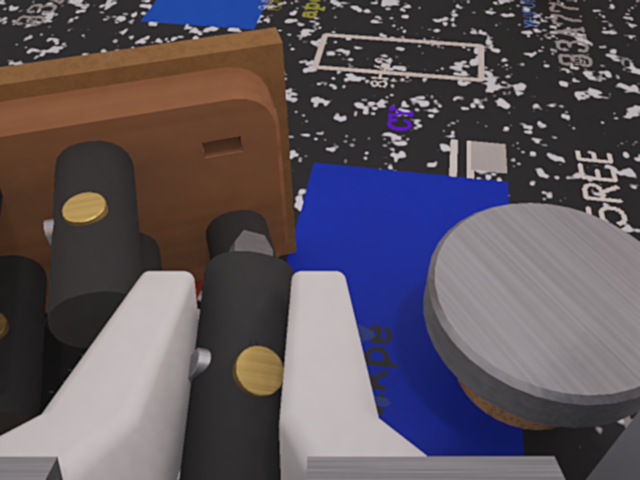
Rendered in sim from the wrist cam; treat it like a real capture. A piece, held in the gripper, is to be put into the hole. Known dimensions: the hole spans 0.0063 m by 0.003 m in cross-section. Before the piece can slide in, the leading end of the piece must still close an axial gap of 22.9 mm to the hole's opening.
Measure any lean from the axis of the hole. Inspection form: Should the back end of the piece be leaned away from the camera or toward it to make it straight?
The back end should be leaned 9° toward the camera.
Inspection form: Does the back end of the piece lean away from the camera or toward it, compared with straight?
The back end leans 9° away from the camera.
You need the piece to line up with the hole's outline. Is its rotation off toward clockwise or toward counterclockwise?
It's off toward clockwise.
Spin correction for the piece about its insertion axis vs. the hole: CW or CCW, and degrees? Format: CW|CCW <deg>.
CCW 26
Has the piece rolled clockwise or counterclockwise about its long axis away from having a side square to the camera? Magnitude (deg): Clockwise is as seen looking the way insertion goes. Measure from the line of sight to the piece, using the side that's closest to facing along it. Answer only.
Clockwise, 19°
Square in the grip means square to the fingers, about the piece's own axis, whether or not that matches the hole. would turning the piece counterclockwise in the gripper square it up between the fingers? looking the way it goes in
yes
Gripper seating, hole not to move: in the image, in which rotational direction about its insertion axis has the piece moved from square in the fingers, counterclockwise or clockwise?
Clockwise
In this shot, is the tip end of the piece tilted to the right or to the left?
It's tilted to the right.
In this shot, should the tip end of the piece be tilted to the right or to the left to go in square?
It should be tilted to the left.
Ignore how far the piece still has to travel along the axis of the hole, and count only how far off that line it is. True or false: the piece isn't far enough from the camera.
True
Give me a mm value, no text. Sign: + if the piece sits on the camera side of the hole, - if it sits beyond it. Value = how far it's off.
1.7
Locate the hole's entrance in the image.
(222, 147)
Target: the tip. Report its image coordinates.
(252, 234)
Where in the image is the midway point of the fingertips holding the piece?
(246, 332)
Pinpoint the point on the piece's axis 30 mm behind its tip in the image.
(236, 455)
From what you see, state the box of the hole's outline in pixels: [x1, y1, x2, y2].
[202, 136, 242, 157]
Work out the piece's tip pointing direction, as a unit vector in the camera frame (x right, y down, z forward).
[0.00, -0.83, 0.55]
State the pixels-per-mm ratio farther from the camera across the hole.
4.8
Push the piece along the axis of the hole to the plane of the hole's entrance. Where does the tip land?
(227, 137)
